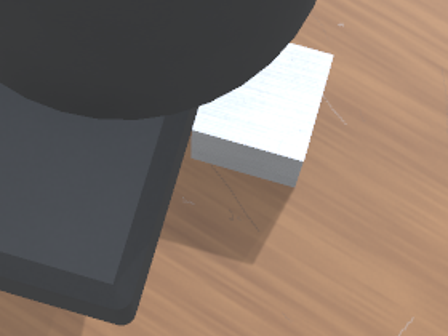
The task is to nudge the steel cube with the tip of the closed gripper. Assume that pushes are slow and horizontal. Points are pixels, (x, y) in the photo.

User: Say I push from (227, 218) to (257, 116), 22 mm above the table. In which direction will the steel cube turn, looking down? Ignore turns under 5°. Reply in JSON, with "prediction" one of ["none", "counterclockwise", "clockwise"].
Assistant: {"prediction": "none"}

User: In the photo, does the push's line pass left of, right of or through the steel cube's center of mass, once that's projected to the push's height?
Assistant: Through it
